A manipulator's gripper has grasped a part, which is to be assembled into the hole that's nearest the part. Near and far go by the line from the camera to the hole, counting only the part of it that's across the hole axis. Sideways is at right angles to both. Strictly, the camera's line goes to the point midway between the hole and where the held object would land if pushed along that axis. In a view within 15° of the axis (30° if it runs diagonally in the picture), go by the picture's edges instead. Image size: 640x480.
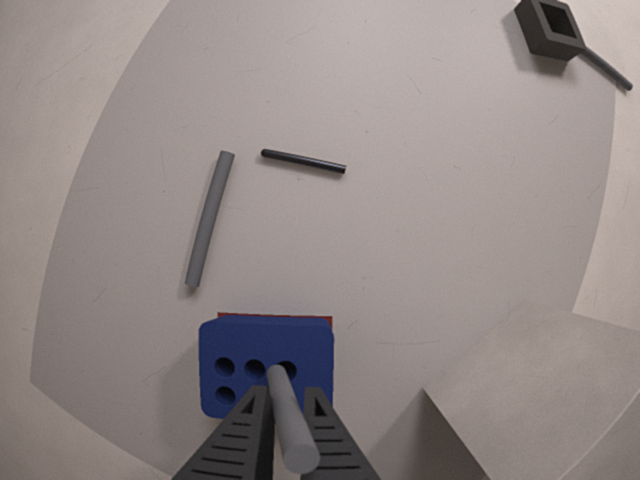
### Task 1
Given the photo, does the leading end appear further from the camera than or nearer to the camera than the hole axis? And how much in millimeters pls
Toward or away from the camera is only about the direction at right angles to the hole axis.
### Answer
Further, 1.6 mm
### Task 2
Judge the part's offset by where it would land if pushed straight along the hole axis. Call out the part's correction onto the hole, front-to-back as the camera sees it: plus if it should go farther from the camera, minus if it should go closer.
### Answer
-1.6 mm
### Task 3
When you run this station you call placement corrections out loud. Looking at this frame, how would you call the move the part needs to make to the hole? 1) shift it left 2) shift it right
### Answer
2
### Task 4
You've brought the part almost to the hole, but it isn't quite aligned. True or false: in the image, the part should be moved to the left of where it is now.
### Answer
False
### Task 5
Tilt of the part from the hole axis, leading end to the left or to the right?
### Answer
Left
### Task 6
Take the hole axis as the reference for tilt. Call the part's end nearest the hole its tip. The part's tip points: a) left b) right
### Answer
a
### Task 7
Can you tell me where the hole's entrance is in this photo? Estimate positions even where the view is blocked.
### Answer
(285, 371)
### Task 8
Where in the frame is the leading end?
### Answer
(276, 373)
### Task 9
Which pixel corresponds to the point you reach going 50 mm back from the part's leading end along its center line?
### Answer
(292, 429)
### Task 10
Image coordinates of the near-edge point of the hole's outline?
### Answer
(289, 361)
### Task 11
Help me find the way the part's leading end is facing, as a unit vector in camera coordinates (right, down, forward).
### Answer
[-0.20, 0.12, 0.97]
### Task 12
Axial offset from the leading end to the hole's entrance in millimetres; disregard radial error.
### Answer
2.3 mm
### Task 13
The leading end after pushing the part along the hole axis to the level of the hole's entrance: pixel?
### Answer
(277, 372)
